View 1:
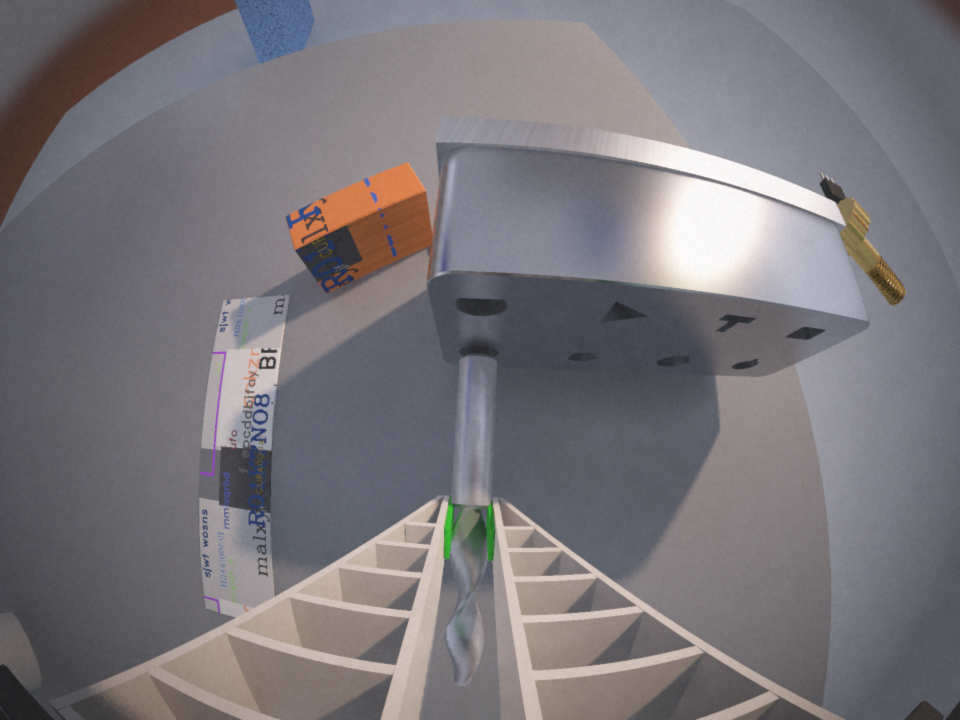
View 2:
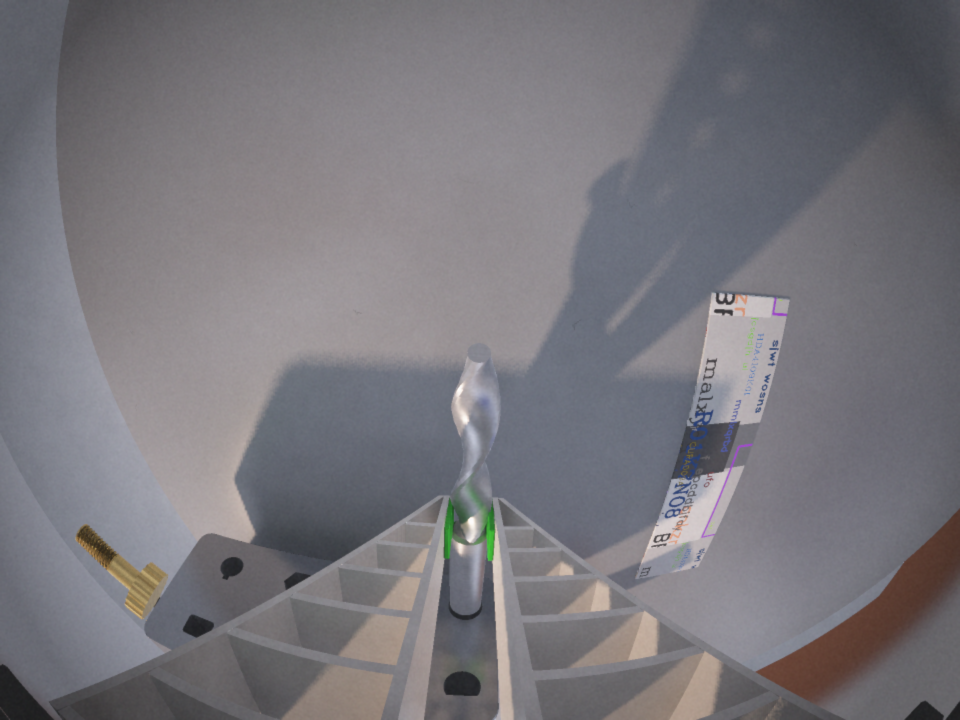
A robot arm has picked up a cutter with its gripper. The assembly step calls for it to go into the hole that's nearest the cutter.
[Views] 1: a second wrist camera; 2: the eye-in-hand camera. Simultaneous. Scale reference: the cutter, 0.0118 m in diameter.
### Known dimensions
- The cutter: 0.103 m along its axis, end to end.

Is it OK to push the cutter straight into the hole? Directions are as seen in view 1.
Yes. It's lined up and straight, so guide it straight in.

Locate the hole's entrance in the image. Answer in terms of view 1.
x=478, y=352

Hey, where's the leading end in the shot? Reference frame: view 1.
x=478, y=358

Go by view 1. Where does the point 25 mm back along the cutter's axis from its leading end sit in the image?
x=474, y=436

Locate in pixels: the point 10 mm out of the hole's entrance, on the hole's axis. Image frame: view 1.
x=477, y=382

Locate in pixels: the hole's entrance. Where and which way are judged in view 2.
x=465, y=606

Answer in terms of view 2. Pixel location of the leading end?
x=465, y=603

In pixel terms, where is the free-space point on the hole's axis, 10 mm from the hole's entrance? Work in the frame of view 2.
x=465, y=593

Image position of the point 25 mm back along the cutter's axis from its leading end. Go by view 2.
x=467, y=568

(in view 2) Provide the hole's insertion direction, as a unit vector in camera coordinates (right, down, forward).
[-0.04, 0.93, 0.37]

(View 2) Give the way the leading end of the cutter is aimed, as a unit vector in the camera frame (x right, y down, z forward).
[-0.05, 0.92, 0.39]

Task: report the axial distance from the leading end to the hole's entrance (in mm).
2.0

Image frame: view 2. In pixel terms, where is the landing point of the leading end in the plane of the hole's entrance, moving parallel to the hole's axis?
x=465, y=606

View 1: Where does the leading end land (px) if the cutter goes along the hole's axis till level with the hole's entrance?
x=478, y=352
